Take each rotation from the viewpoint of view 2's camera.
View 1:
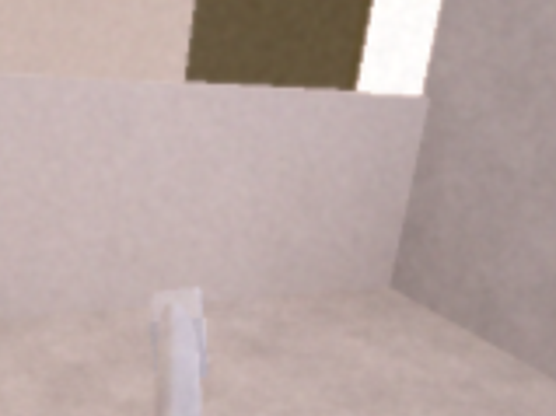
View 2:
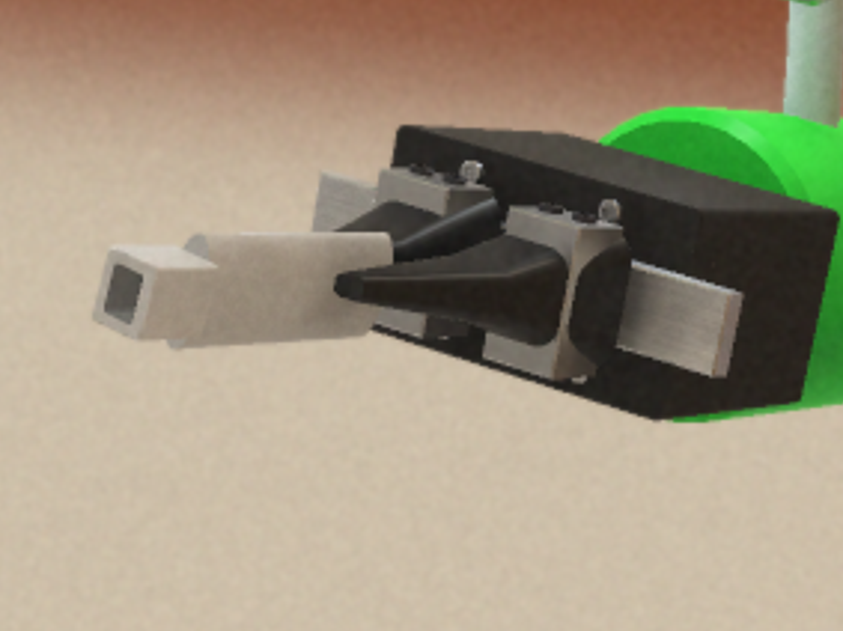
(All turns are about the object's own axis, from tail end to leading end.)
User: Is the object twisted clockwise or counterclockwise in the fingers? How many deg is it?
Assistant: Clockwise, 7°
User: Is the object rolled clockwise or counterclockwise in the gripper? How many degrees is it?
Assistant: Clockwise, 7°
